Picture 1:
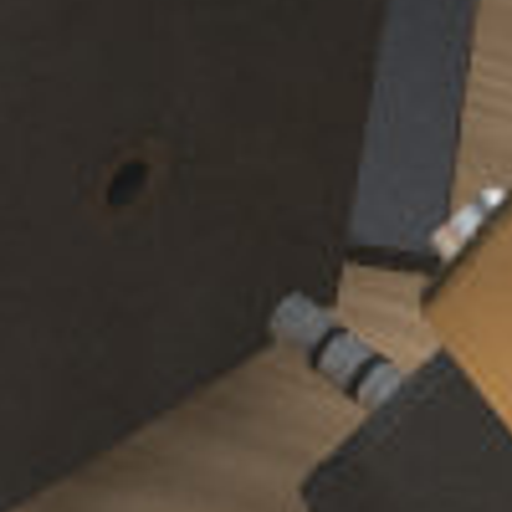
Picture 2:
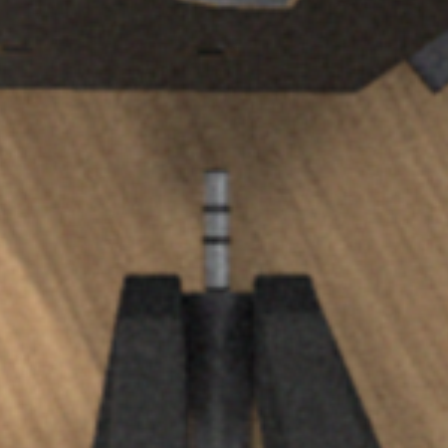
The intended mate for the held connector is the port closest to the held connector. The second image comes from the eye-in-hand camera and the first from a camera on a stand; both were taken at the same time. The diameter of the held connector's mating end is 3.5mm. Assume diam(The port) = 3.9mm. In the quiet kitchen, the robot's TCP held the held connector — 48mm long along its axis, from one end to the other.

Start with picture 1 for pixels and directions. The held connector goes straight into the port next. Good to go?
No. Move the held connector 2 mm closer to the camera. Then slide it straight in.
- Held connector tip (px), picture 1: (281, 311)
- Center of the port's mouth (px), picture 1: (126, 183)
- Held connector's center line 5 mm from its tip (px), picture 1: (335, 353)
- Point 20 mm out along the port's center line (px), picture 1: (339, 348)
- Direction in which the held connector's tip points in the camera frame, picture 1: [-0.67, -0.56, 0.49]
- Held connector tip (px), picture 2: (215, 170)
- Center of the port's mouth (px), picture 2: (207, 51)
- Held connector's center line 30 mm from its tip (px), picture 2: (218, 435)
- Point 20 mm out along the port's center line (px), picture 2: (209, 221)
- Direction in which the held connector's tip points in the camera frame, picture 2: [0.00, -0.98, 0.19]
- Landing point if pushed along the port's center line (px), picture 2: (214, 55)
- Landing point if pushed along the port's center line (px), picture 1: (135, 198)
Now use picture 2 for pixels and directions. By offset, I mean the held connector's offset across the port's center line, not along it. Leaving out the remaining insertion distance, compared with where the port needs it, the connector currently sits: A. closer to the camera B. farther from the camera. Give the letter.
B
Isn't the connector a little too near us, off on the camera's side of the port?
No
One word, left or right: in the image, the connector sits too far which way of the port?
right
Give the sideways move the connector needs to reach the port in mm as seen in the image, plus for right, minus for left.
-1 mm
